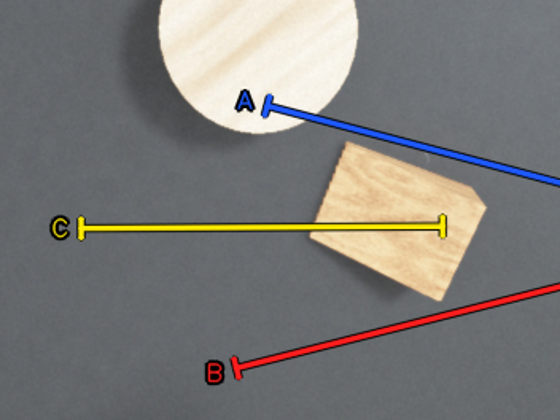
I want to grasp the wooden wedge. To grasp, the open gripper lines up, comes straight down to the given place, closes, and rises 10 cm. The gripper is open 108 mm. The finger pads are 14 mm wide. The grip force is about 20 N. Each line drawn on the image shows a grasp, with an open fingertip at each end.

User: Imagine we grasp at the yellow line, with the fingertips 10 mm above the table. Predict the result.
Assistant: A finger hits the wooden wedge on the way in.
